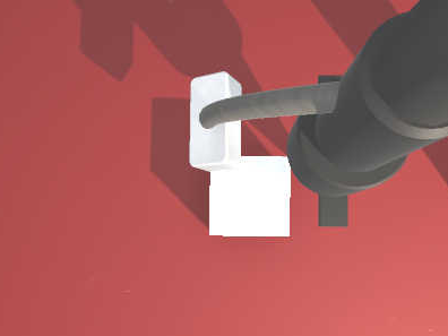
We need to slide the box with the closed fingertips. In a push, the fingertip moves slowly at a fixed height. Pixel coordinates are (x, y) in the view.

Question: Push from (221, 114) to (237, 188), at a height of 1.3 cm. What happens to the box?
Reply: It slides, and turns counterclockwise by about 10° (seen from above).
